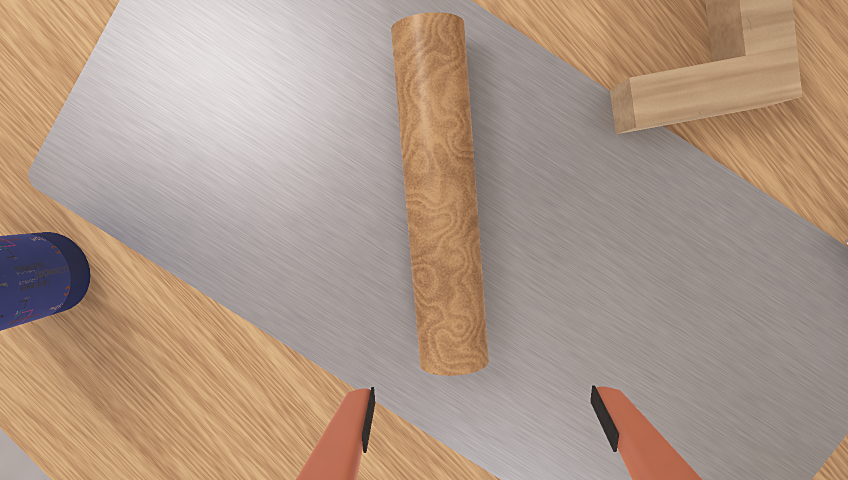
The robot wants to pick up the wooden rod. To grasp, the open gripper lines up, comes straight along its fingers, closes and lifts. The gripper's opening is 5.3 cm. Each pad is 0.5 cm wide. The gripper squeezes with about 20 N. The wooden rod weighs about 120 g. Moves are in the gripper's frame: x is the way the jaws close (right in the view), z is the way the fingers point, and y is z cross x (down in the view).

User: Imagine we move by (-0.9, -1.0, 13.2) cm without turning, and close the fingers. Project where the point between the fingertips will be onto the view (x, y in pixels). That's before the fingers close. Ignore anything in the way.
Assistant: (440, 205)

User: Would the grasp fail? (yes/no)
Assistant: yes

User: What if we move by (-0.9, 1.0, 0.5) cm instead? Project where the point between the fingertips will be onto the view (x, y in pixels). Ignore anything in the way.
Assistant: (447, 414)

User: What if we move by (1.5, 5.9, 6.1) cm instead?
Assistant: (502, 413)

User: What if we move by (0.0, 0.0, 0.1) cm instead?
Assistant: (481, 392)

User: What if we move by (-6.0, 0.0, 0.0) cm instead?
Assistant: (241, 396)

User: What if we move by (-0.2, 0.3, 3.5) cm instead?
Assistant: (465, 329)
